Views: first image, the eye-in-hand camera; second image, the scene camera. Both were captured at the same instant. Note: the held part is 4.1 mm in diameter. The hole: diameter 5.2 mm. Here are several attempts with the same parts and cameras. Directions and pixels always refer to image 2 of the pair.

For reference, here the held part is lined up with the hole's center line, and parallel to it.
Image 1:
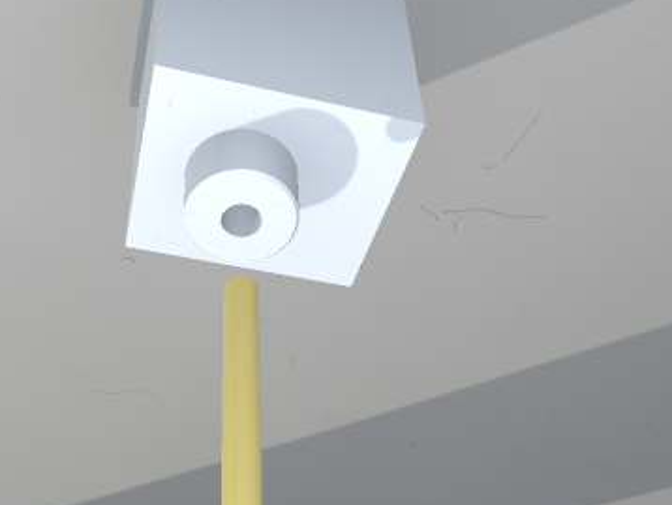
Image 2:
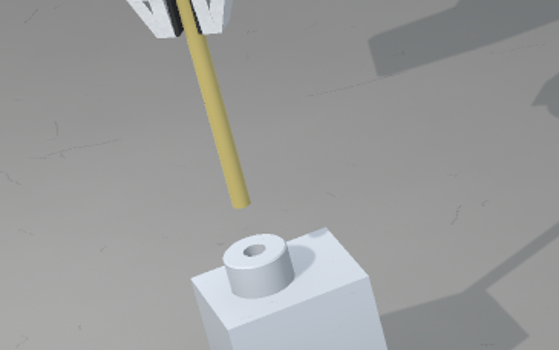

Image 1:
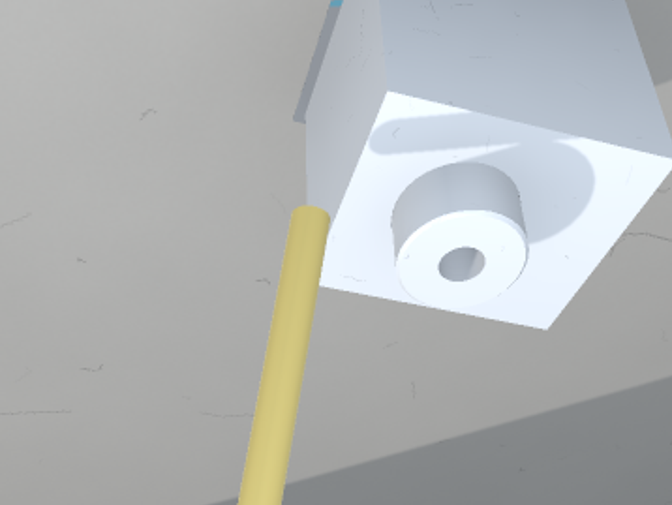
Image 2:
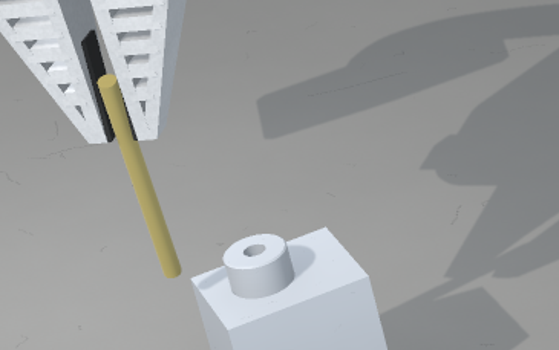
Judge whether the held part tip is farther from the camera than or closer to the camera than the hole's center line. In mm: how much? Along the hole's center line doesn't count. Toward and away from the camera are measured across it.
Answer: 1 mm closer
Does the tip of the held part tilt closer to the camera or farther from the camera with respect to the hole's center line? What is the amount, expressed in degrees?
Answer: 18° farther
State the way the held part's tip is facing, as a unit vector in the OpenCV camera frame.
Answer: [0.23, 0.75, 0.62]

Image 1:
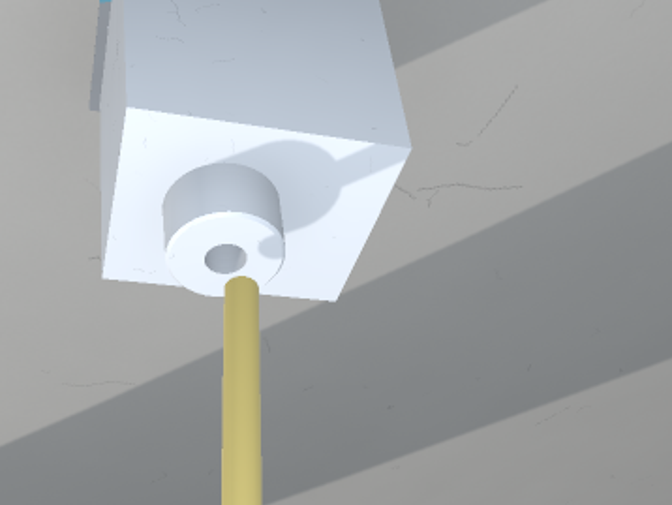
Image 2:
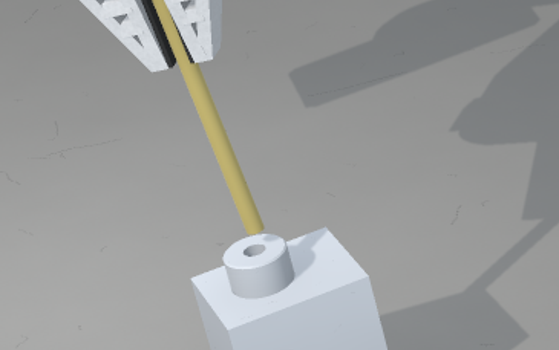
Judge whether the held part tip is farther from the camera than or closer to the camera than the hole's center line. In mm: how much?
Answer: 0 mm
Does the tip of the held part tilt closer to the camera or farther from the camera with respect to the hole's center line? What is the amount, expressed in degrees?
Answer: 3° closer
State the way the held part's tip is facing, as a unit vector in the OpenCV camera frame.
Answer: [0.36, 0.88, 0.30]

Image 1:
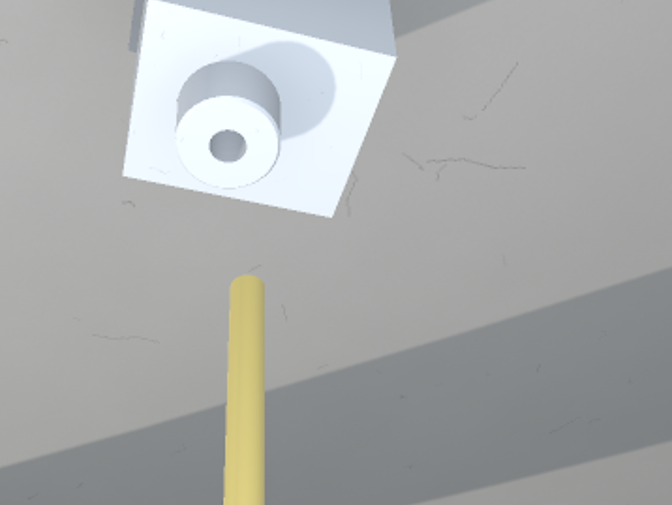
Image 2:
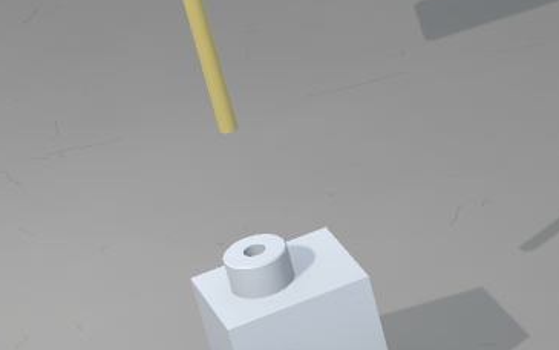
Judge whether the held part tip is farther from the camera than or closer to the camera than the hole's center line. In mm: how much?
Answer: 3 mm farther
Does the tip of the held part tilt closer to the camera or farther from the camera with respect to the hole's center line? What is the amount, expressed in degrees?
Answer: 0°
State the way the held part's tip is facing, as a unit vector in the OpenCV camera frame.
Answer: [0.25, 0.90, 0.35]

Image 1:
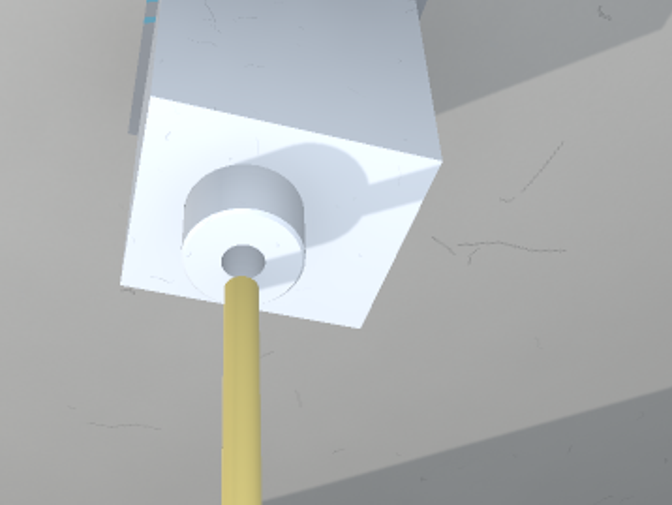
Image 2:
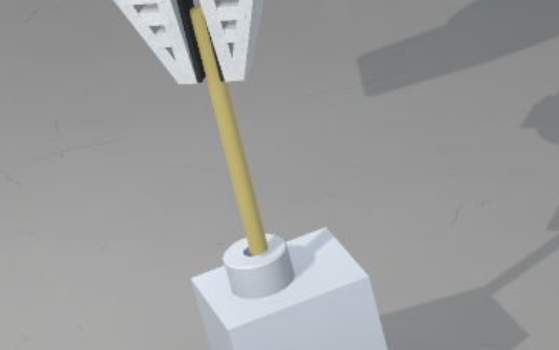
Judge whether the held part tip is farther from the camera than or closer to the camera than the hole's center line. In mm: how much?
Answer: 3 mm closer
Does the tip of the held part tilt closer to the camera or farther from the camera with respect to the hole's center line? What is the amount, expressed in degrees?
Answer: 0°
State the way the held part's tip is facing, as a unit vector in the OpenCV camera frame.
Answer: [0.23, 0.90, 0.36]

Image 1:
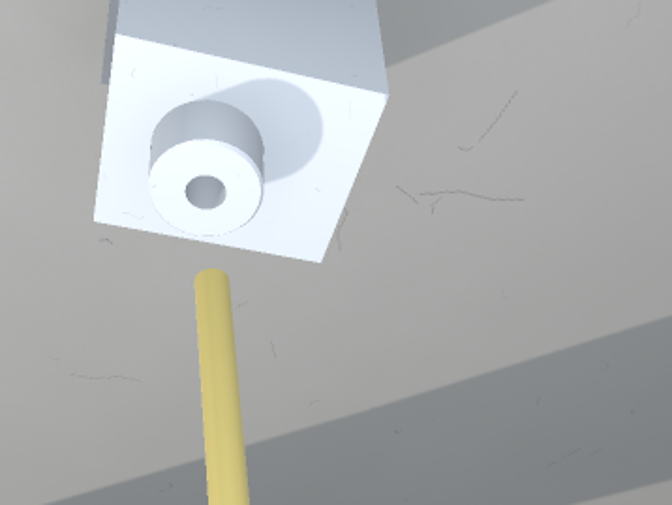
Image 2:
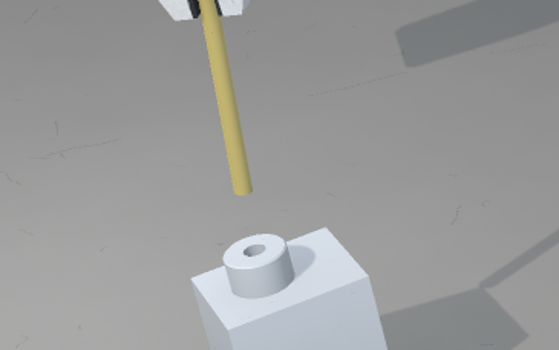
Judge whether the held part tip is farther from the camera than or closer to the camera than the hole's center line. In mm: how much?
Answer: 0 mm
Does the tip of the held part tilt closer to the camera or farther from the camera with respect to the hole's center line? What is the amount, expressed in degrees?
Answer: 1° closer
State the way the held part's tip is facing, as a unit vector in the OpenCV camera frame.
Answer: [0.18, 0.92, 0.35]
